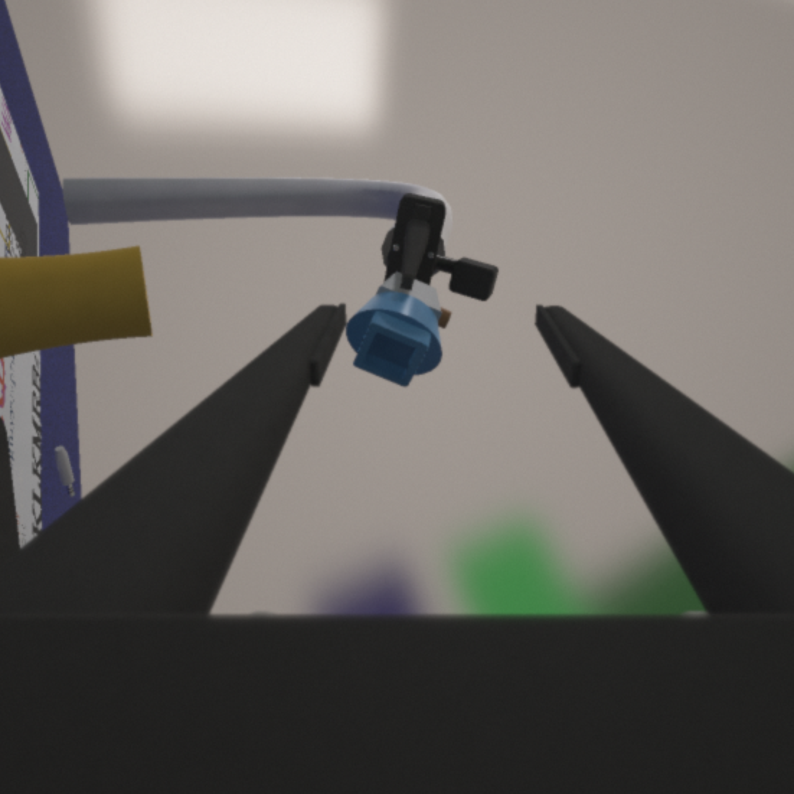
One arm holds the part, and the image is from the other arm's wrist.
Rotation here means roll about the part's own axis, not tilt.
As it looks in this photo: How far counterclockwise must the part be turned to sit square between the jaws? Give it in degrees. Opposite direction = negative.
+12
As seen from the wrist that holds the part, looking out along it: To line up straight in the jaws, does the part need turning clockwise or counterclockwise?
clockwise
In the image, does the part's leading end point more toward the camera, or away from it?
toward
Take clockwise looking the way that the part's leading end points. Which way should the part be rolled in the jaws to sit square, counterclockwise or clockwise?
clockwise
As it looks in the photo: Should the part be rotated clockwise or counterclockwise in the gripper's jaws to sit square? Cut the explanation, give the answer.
counterclockwise
